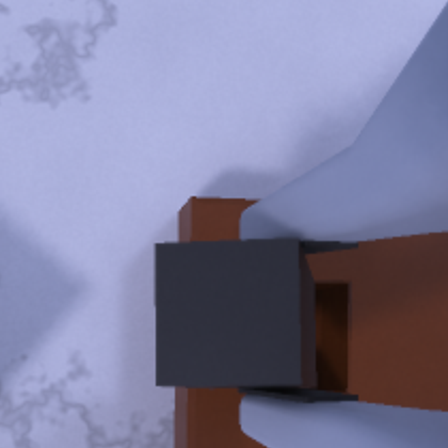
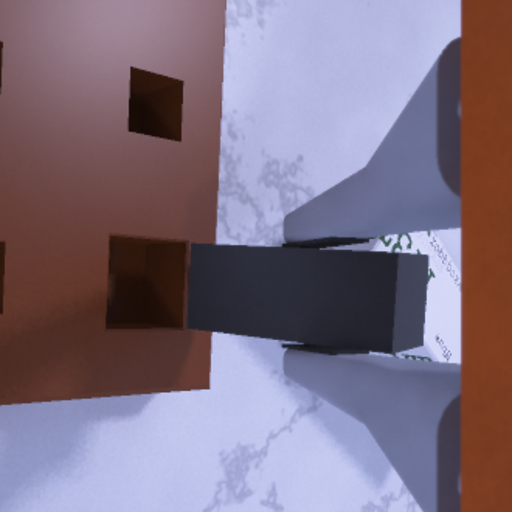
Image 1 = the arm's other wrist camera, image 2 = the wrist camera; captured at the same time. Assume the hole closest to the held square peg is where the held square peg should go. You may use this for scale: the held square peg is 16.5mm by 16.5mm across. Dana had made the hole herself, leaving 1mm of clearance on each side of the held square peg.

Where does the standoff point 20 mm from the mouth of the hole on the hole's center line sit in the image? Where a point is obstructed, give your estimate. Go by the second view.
(207, 286)
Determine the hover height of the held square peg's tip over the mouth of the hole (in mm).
11 mm
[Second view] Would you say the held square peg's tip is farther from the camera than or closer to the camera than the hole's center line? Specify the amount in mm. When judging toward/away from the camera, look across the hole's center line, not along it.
Farther, 8 mm
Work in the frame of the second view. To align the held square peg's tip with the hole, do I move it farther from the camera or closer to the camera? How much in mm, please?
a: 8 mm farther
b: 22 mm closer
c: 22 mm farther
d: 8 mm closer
d
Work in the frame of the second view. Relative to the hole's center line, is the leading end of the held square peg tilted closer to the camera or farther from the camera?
Closer
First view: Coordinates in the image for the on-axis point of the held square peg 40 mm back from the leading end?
(228, 313)
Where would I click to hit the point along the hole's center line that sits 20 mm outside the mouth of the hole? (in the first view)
(329, 333)
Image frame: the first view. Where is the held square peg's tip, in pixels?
(262, 335)
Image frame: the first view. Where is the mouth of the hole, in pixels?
(295, 336)
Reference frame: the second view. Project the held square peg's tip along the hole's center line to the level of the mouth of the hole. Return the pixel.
(181, 284)
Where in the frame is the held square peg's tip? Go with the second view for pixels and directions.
(212, 285)
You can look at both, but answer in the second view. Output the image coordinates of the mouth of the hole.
(149, 283)
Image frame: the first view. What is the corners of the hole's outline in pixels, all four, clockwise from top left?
(242, 279), (349, 283), (348, 392), (240, 390)
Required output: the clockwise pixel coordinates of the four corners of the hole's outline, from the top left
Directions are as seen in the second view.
(111, 235), (187, 242), (183, 328), (107, 329)
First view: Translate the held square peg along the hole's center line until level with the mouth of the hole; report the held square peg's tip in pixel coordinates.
(247, 336)
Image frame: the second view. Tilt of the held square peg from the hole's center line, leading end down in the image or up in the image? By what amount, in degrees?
Up, 1.9°
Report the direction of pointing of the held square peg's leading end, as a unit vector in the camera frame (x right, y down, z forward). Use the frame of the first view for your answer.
[0.18, 0.08, 0.98]
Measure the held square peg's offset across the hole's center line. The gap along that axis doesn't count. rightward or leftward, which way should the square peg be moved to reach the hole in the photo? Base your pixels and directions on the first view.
rightward
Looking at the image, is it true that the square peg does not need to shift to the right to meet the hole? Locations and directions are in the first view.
No
